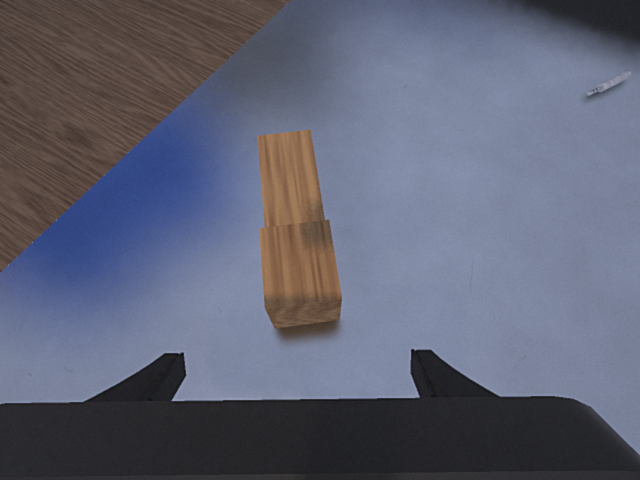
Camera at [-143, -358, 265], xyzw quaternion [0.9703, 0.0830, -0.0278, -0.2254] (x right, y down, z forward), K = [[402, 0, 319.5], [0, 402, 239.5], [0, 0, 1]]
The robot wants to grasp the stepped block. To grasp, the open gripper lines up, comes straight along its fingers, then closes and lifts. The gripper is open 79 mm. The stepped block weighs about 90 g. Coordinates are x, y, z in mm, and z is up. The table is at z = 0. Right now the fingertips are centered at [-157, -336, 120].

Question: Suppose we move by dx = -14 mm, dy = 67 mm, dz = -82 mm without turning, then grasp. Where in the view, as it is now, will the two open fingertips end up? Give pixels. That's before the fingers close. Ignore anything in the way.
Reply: [240, 270] and [370, 268]

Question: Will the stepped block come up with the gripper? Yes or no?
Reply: Yes
